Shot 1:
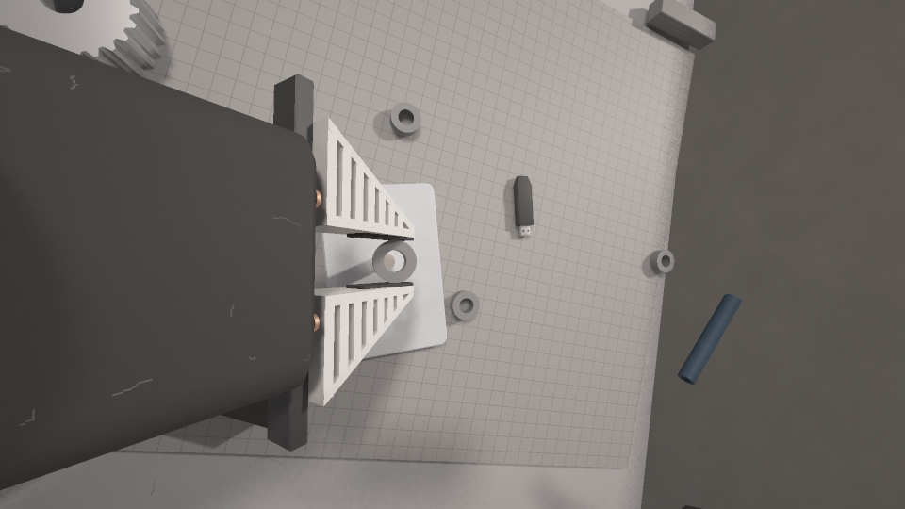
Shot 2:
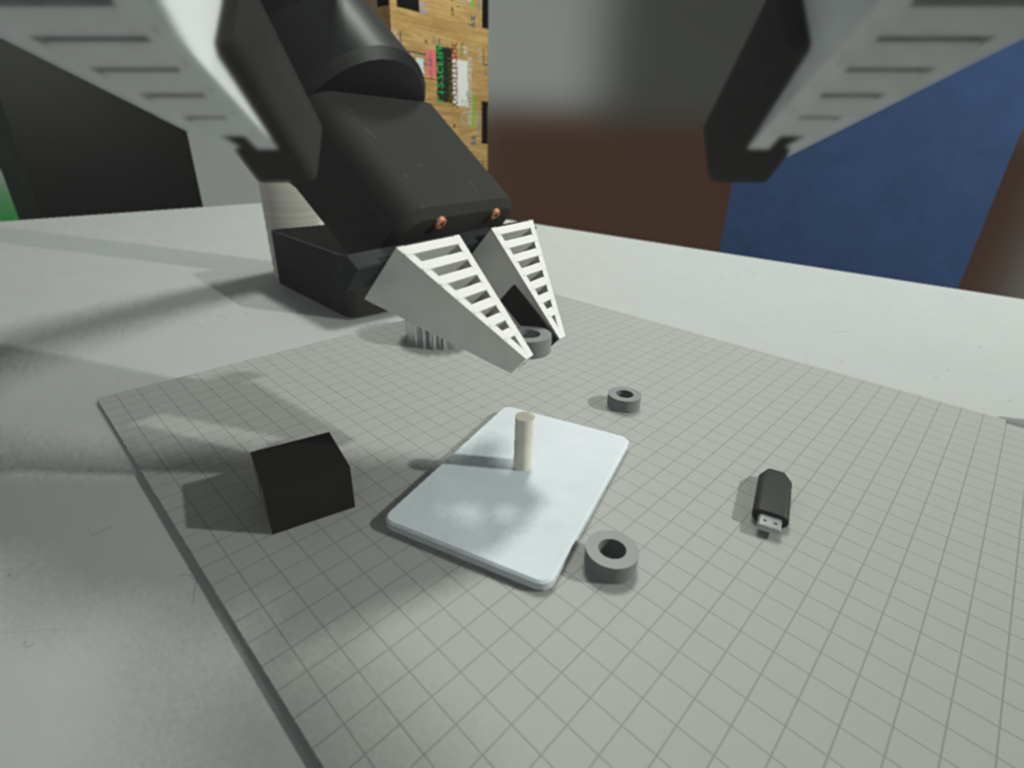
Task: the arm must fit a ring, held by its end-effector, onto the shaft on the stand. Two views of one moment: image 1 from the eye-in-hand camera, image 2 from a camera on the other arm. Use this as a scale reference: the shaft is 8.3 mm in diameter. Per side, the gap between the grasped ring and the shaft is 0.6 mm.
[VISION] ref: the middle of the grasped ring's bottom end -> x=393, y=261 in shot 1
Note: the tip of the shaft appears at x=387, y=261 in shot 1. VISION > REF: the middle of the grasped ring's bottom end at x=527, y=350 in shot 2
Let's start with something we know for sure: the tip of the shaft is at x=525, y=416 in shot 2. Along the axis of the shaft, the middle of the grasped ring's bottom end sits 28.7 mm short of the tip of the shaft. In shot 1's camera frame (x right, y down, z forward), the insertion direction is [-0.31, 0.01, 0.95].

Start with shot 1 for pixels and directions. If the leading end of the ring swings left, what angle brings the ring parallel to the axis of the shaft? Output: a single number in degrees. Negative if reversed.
1

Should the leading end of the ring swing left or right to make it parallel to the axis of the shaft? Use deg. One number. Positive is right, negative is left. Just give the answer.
-1
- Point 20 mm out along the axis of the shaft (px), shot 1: x=391, y=262
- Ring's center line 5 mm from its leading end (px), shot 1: x=394, y=261
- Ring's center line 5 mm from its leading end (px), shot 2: x=527, y=338
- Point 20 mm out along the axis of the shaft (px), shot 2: x=527, y=371
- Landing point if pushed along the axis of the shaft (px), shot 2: x=524, y=415
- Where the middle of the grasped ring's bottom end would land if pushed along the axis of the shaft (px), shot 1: x=386, y=260
